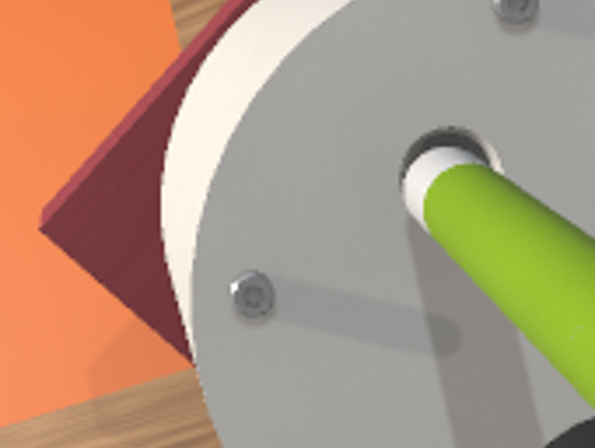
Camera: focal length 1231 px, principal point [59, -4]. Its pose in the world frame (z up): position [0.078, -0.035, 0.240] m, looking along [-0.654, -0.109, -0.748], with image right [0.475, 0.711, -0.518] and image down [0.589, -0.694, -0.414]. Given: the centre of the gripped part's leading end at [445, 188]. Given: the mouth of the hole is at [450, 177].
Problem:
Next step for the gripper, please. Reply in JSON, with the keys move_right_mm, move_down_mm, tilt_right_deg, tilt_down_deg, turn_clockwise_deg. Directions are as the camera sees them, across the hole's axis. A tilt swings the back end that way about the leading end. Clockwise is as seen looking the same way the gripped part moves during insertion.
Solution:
{"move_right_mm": 1.8, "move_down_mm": -0.6, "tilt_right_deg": 3, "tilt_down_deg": -1, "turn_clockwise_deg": 0}
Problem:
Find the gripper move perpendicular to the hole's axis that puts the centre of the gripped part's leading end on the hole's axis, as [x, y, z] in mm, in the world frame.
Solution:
[0.5, 1.7, -0.6]
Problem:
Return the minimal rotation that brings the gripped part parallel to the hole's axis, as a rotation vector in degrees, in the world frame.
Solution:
[-2, 2, 2]
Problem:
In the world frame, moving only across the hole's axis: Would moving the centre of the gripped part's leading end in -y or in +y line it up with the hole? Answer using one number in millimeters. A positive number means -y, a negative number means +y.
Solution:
-2
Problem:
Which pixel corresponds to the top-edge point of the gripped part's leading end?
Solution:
[446, 153]
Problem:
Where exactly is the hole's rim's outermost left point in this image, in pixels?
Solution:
[406, 177]
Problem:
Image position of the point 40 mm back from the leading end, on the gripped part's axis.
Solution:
[552, 280]
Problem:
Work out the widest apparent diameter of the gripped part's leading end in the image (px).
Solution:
71 px
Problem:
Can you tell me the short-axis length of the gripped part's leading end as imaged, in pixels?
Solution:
68 px
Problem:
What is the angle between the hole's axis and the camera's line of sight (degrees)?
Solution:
20°
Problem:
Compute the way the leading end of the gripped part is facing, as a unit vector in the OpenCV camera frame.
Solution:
[0.07, -0.06, 1.00]
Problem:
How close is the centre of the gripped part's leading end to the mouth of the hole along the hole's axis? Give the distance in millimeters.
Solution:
4 mm
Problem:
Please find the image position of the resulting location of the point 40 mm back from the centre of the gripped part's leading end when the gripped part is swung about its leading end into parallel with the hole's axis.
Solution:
[576, 274]
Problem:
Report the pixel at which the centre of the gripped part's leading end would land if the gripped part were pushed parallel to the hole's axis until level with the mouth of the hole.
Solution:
[436, 182]
